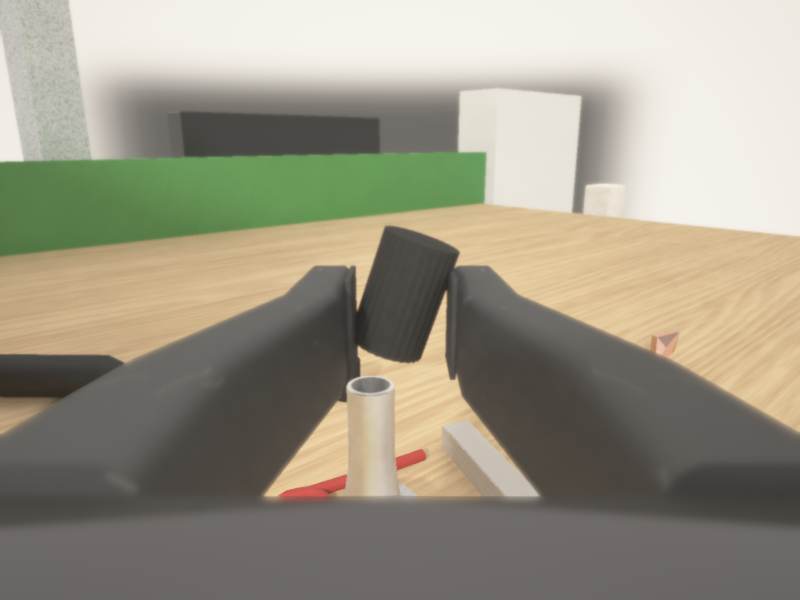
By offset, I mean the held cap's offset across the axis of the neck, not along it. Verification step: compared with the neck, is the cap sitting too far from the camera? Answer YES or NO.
NO
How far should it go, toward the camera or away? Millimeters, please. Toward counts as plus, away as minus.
-4.7 mm
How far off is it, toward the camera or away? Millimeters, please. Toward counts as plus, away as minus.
+4.7 mm
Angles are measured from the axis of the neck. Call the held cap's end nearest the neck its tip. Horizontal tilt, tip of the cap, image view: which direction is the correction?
Right
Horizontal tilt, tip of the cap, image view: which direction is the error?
Left
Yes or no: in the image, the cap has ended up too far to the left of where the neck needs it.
No
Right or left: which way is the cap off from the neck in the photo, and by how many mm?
Right, 3.8 mm
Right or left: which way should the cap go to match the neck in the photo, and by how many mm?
Left, 3.8 mm
